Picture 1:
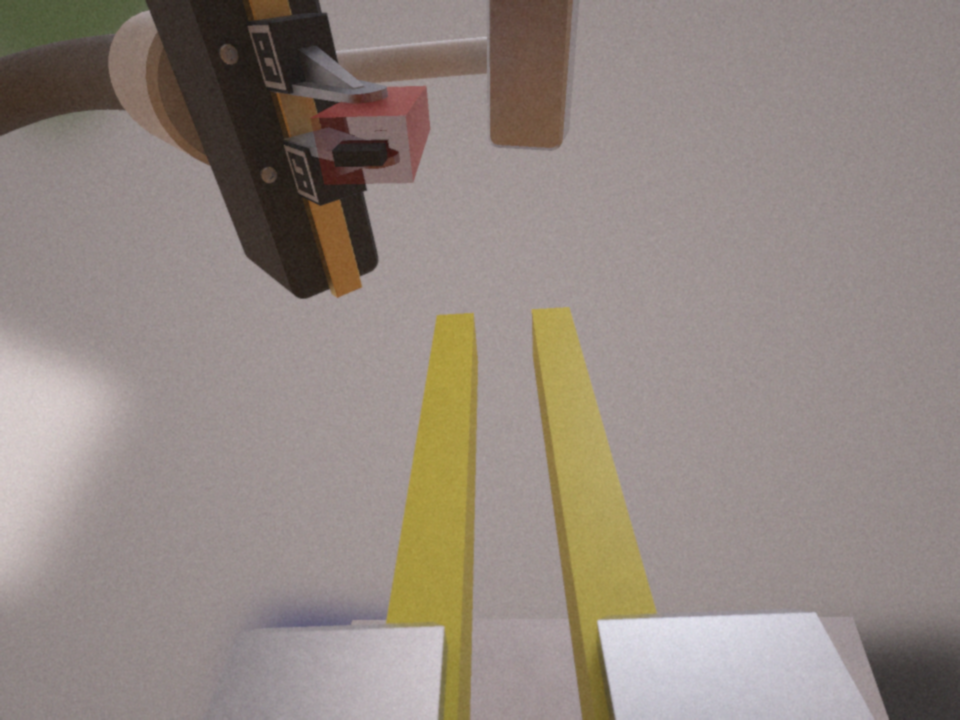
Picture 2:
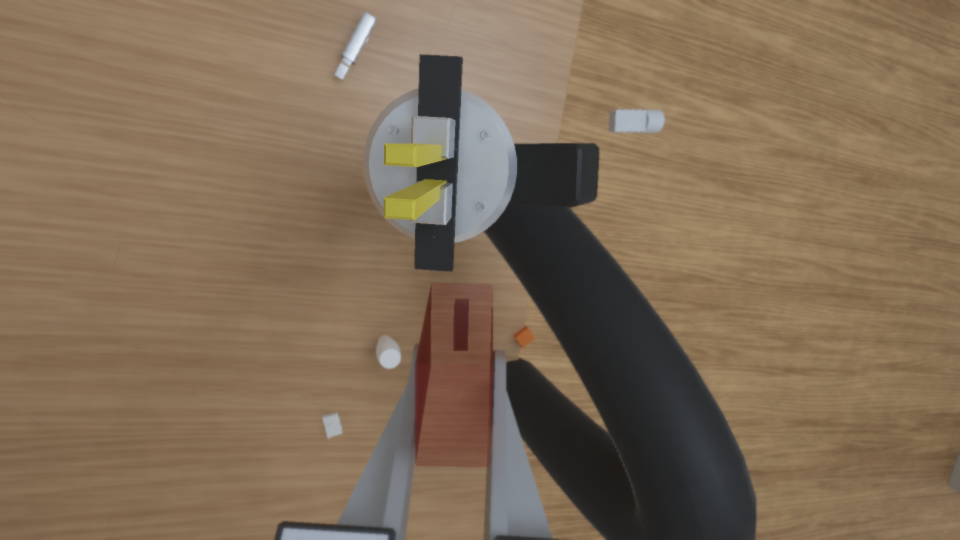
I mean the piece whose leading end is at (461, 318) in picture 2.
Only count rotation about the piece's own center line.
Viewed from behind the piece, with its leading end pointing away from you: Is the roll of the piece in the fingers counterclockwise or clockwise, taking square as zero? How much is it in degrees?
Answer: 3 degrees counterclockwise
